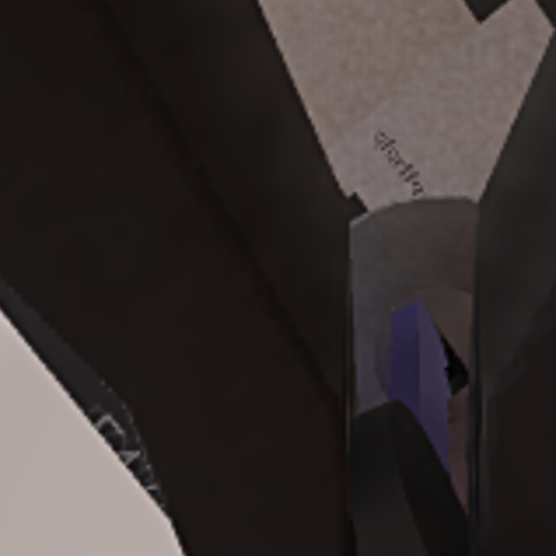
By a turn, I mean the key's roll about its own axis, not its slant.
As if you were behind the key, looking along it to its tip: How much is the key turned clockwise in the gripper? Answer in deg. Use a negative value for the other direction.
-24
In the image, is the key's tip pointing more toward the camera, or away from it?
away
